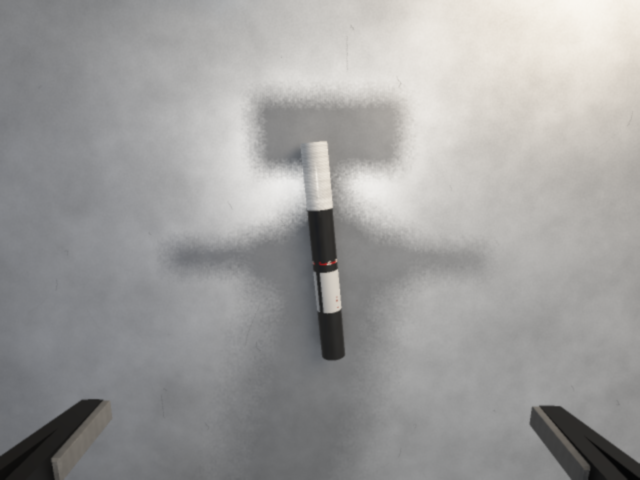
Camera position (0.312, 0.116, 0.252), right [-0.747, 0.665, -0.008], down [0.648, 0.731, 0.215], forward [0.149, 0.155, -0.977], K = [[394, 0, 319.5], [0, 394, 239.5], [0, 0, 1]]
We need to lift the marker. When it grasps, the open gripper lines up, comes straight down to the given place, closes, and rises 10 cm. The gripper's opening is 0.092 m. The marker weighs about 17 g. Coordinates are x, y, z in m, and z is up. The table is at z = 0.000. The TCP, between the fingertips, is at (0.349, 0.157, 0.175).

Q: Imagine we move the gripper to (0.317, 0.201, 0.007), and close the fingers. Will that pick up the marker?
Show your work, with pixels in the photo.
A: Open fingertips: (332, 258) and (476, 260)
Their height above the table: 0.007 m
Way in: a finger hits the marker at (324, 265).
Answer: No

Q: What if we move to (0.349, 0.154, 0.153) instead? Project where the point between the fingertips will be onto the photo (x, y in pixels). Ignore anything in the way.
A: (311, 350)

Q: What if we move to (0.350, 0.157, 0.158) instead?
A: (319, 369)

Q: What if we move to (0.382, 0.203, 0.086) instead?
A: (333, 393)

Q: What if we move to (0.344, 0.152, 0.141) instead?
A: (323, 315)

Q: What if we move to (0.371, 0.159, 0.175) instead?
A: (253, 469)

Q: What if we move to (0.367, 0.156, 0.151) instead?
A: (272, 389)

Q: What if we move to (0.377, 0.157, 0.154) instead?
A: (248, 419)

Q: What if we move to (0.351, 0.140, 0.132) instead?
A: (281, 291)
